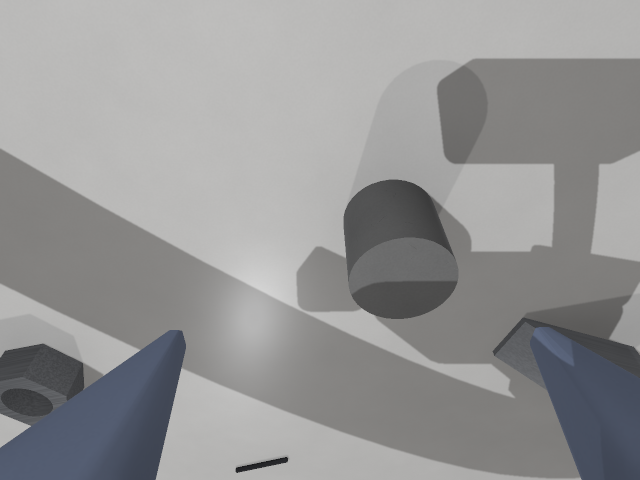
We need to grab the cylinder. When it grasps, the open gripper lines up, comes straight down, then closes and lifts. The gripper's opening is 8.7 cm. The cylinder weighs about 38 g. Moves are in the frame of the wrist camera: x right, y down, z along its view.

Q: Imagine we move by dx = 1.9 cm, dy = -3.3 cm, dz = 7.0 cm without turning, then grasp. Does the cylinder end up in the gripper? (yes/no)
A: yes
